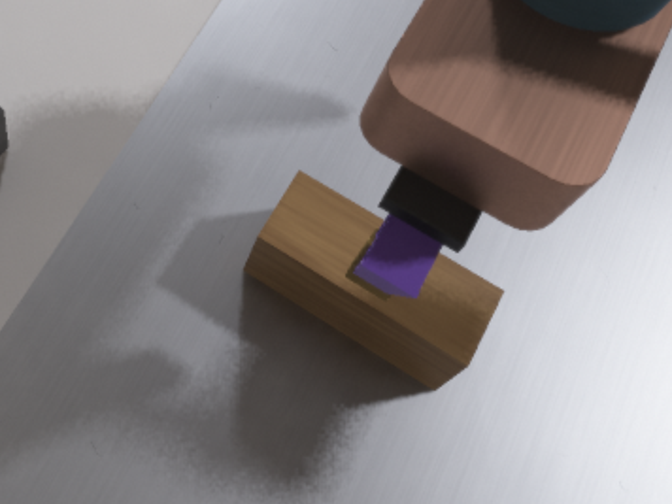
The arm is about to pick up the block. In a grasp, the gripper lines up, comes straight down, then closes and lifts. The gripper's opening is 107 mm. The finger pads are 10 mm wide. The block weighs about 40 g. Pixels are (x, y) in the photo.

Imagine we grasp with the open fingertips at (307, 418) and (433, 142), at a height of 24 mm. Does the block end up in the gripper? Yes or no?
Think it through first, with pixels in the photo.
Way in: clear.
The fingers overlap it by 9 mm from their tips.
Width at the pads: 28 mm
Once gripped, the pads press on it head-on.
Weight: about 40 g
Center of mass: (366, 279), 1 mm horizontally from the middle of where it's gripped
The pads can hold that.
Answer: Yes
